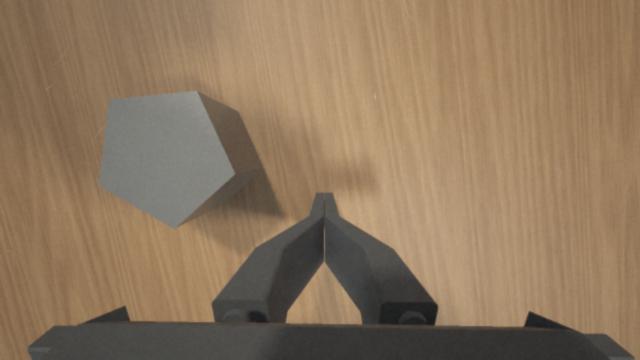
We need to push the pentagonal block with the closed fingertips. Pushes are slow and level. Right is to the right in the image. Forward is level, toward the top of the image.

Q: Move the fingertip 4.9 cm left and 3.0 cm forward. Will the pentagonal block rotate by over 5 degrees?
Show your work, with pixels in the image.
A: The push goes from [324, 212] to [231, 156].
In the image, it goes mostly left.
The center of mass is at [193, 156]. Projected to the push's height, it's at [209, 156].
The push's line passes above the center of mass.
Pushing left, above the center of mass, turns it counterclockwise.
Answer: Yes
